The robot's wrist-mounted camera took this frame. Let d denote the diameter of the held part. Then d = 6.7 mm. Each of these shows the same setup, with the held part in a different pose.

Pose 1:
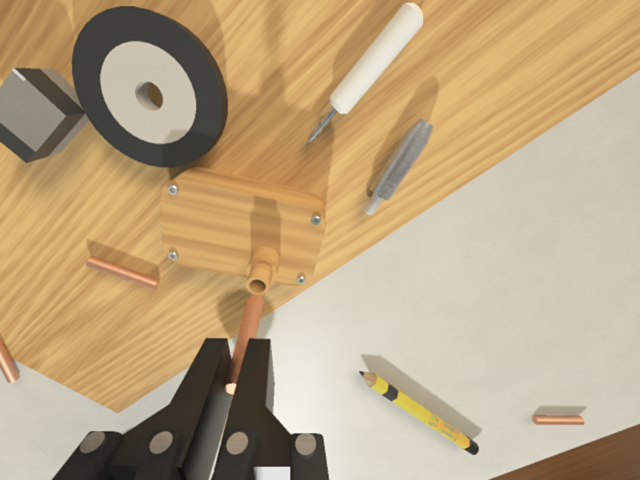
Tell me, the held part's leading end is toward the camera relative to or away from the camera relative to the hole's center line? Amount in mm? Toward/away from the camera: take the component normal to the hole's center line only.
Away, 2 mm

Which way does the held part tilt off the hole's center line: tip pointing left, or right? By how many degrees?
Left, 3°

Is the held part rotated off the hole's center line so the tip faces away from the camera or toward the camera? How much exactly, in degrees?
Toward, 7°

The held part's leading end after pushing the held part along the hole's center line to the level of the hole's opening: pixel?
(258, 290)

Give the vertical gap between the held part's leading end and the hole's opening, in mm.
6 mm

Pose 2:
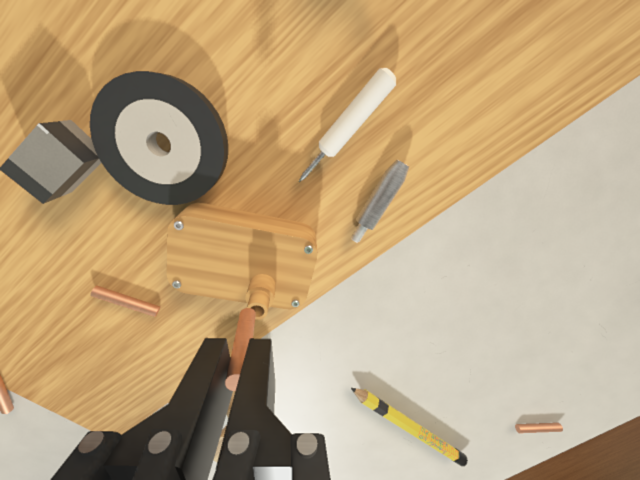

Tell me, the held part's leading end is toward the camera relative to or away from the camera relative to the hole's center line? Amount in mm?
Toward, 7 mm

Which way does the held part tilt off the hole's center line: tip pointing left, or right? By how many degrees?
Left, 3°

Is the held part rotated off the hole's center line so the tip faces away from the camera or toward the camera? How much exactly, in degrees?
Away, 7°

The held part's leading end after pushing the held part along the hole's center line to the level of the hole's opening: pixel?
(252, 298)

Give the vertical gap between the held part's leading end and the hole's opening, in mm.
11 mm

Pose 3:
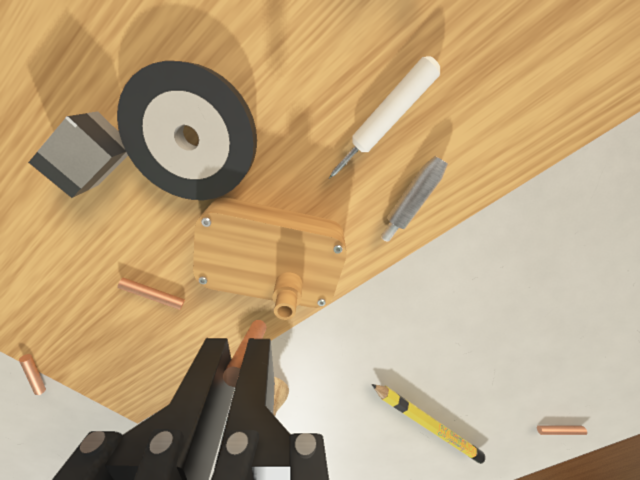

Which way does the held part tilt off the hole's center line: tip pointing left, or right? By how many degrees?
Right, 5°

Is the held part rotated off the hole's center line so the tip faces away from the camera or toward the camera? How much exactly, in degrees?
Away, 21°

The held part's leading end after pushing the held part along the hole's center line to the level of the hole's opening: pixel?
(262, 311)

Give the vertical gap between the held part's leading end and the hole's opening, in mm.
10 mm

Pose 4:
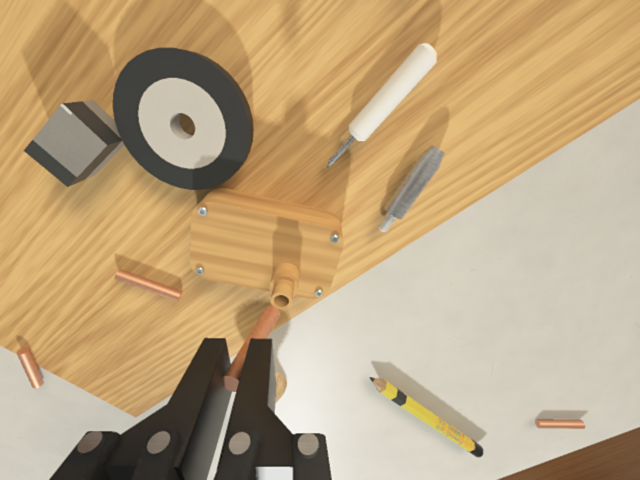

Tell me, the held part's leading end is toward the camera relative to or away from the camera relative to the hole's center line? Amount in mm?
Toward, 3 mm

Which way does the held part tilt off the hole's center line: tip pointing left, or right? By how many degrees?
Right, 12°

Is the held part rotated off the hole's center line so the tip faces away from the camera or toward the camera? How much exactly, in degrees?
Away, 3°

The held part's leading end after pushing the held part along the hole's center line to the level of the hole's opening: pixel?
(275, 295)

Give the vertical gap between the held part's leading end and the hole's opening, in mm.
11 mm

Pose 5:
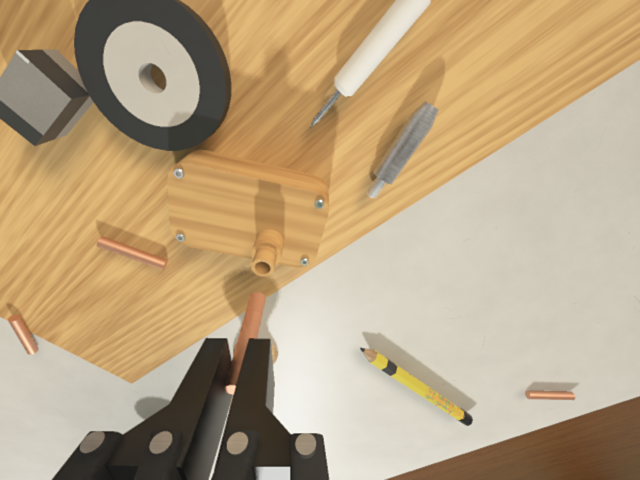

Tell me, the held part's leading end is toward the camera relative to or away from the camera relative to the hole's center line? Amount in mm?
Away, 3 mm

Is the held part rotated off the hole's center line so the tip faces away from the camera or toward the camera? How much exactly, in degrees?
Toward, 7°

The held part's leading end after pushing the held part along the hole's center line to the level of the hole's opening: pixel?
(264, 274)

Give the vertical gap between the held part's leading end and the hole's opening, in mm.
15 mm

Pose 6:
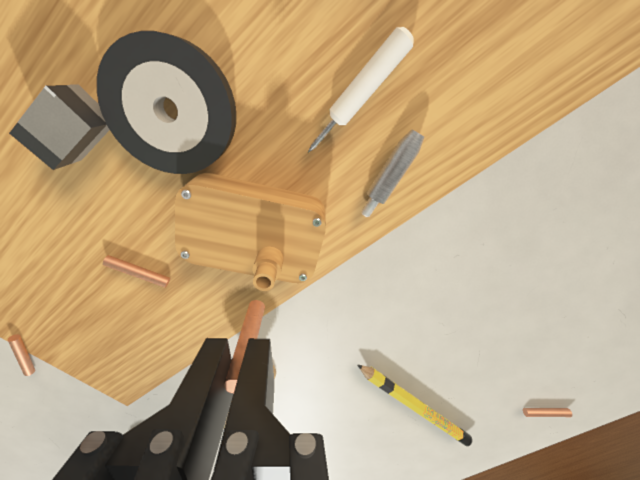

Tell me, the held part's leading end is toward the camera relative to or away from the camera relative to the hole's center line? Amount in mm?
0 mm

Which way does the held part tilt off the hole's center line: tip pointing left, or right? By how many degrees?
0°

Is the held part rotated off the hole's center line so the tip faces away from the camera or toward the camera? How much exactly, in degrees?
0°

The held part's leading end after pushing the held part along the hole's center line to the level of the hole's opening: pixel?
(263, 282)

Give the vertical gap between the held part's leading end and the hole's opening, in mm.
16 mm

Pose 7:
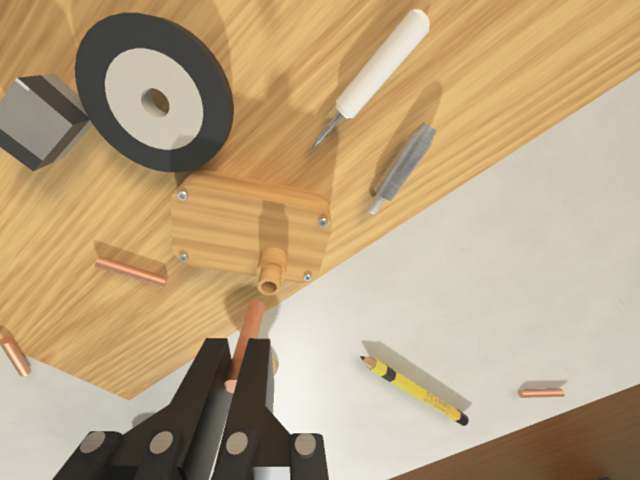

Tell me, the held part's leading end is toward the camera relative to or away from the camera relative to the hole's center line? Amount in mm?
Away, 2 mm

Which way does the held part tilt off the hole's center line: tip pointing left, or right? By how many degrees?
Right, 3°

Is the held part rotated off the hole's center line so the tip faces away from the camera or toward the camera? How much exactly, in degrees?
Away, 4°

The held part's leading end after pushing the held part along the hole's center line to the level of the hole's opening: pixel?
(260, 288)

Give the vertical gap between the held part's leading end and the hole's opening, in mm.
11 mm

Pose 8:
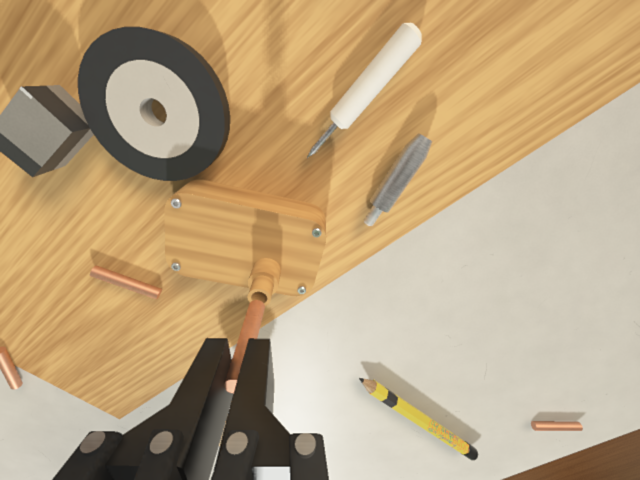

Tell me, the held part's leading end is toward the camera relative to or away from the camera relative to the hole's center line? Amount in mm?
0 mm

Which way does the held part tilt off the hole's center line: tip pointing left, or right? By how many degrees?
0°

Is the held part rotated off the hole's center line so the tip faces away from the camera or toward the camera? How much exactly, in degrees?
0°

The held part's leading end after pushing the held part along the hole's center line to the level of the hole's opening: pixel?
(259, 298)

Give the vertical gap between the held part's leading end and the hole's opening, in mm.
5 mm
